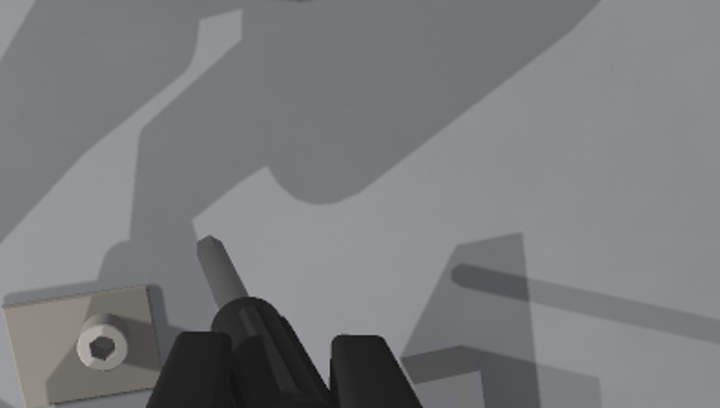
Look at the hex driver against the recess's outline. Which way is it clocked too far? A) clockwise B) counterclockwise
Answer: A
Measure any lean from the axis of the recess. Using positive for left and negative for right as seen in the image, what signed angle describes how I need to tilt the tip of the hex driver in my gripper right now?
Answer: -5°
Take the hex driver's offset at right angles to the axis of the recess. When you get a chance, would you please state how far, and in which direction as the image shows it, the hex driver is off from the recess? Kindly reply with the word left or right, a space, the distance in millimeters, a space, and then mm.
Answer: right 23.6 mm
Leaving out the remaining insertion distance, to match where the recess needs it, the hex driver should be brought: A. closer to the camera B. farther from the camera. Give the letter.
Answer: B
